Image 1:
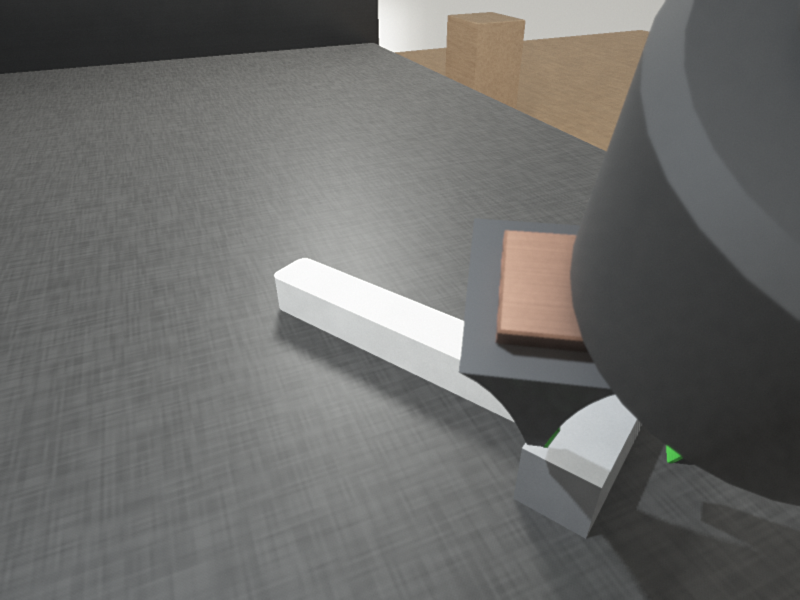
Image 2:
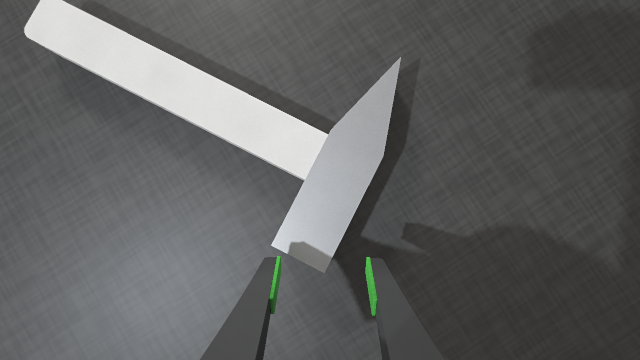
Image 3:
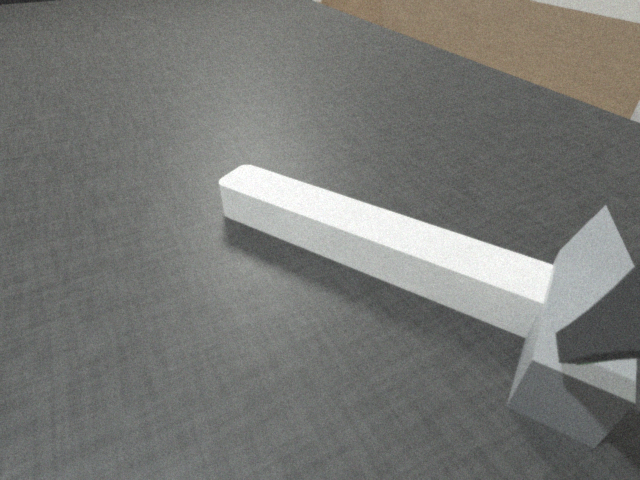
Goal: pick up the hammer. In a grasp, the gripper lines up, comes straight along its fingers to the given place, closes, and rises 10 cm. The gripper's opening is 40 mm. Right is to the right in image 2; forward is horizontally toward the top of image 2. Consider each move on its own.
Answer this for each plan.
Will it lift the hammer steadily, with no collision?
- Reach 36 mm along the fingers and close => No
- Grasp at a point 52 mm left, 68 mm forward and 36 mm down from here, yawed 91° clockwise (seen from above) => No
